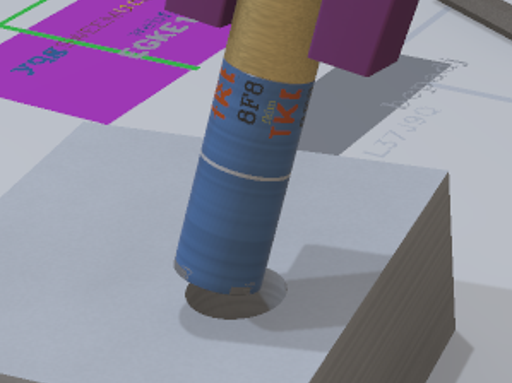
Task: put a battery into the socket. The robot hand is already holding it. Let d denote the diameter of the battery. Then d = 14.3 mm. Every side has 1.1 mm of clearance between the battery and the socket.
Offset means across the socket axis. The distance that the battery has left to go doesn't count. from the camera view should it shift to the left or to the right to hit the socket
to the right

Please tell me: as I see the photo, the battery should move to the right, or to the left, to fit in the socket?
To the right

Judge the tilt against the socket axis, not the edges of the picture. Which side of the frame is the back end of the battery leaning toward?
Right

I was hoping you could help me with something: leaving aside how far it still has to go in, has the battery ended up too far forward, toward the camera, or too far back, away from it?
forward

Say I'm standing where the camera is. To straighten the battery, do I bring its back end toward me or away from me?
Toward

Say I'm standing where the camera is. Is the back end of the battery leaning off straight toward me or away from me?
Away
